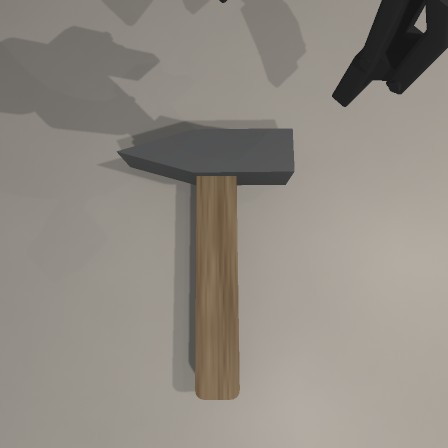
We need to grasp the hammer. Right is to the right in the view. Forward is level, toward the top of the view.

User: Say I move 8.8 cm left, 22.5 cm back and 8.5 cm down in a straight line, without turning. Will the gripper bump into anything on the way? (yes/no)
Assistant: yes
